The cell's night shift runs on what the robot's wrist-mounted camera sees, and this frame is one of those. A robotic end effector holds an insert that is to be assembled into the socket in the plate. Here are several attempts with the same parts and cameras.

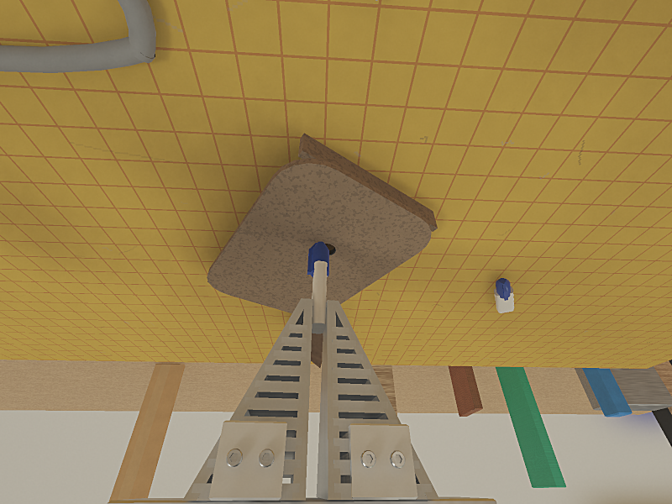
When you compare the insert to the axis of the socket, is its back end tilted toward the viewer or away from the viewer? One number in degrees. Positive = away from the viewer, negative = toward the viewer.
0
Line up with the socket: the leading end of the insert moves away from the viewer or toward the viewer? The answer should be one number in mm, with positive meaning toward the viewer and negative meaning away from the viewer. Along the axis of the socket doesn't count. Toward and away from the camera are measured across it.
-4.9

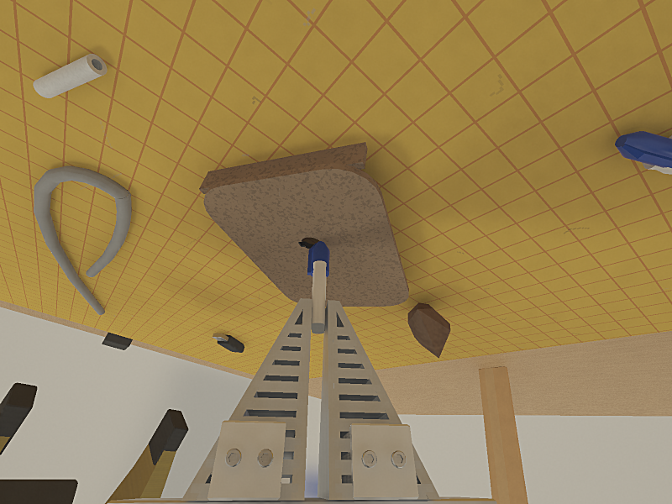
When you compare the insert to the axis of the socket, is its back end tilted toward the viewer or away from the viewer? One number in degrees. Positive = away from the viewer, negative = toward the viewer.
-5
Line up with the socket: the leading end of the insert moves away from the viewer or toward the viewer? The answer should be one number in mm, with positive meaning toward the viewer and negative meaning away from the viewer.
-2.4

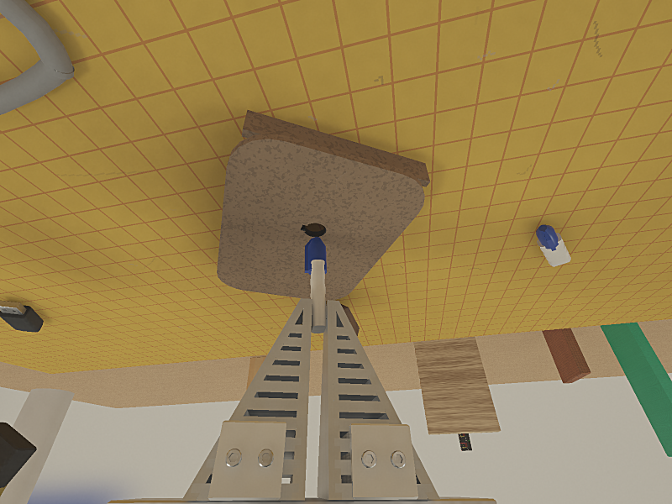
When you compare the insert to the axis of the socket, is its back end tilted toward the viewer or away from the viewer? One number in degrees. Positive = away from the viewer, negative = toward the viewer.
+4
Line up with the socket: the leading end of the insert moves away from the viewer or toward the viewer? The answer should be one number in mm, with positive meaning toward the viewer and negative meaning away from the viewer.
+3.9

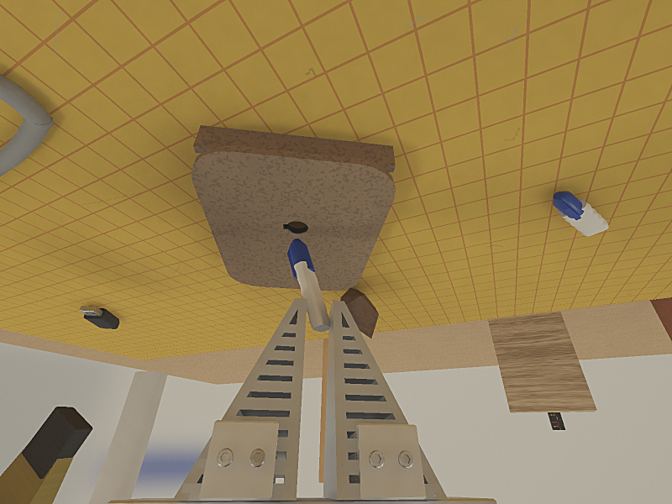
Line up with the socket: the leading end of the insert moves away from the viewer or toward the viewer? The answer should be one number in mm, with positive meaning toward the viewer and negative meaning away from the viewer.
+1.7

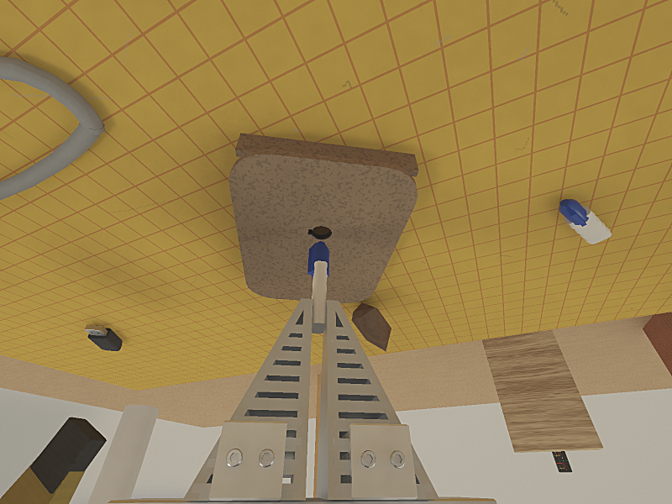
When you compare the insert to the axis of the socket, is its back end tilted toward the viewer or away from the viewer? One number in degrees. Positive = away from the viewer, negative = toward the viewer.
0
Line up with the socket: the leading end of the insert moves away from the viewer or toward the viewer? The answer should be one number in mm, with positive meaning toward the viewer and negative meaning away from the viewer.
0.0

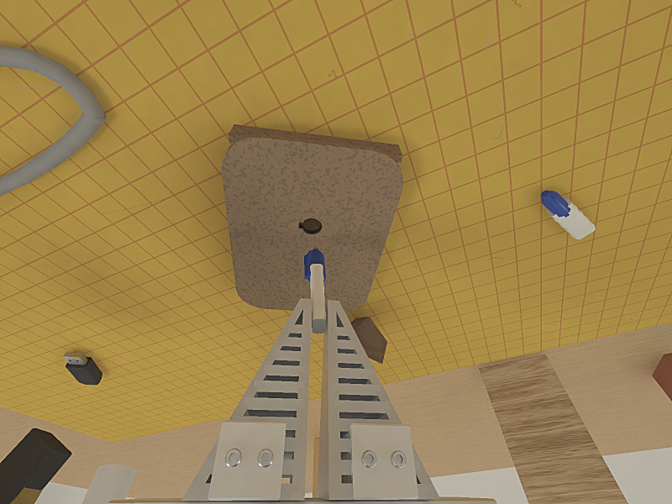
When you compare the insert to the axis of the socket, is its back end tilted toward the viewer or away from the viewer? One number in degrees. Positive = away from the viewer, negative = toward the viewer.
0
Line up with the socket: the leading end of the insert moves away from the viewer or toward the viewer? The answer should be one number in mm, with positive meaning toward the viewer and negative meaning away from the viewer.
+7.2

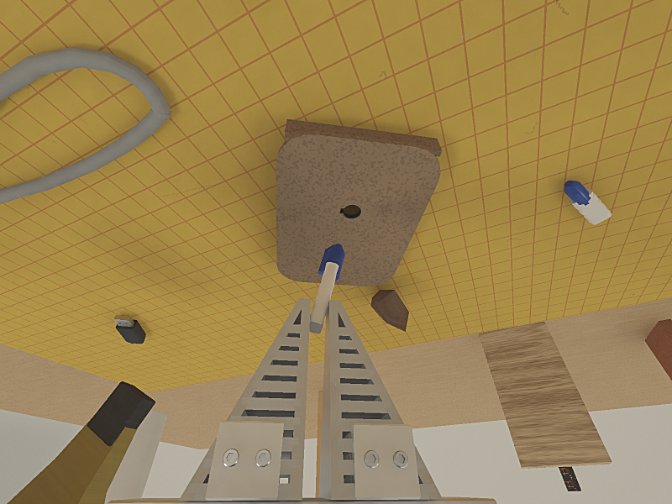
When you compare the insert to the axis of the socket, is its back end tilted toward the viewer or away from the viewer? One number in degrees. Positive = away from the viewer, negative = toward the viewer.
+1
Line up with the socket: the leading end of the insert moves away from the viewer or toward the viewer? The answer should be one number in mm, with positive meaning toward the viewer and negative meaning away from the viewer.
-4.1
